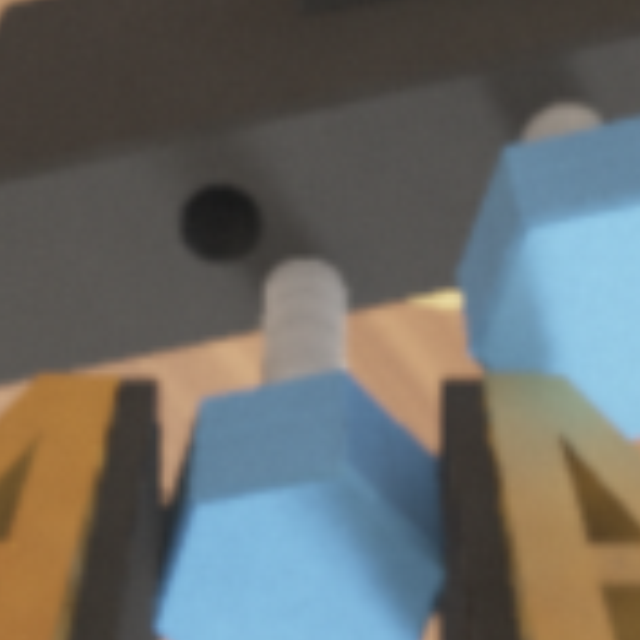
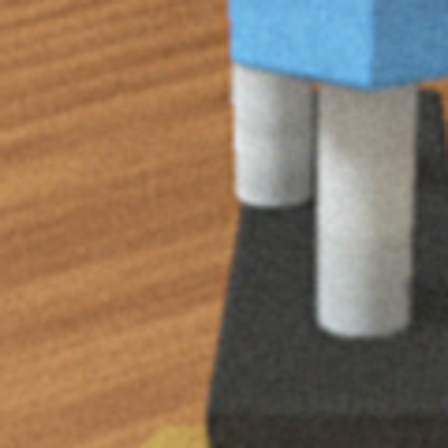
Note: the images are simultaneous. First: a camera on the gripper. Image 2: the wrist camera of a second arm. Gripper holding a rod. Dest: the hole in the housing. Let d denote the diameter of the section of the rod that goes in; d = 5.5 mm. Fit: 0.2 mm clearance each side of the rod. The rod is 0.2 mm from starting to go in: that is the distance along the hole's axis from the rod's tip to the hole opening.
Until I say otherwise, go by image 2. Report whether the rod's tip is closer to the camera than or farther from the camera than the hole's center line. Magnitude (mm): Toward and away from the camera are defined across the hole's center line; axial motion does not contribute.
Closer, 4.3 mm
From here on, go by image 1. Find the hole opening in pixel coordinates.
(220, 224)
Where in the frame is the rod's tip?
(304, 295)
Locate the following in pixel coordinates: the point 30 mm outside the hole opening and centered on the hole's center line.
(196, 427)
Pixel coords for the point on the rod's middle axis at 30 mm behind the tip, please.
(300, 511)
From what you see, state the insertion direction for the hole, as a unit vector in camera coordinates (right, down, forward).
[0.06, -0.51, 0.86]
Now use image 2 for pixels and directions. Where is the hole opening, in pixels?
(362, 171)
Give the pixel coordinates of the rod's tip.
(275, 191)
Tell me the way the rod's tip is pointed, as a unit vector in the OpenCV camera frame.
[0.00, 0.81, 0.58]
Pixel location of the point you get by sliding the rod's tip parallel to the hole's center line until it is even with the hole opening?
(275, 193)
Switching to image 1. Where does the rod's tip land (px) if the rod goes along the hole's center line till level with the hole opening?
(304, 294)
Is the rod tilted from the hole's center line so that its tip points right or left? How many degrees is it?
0°
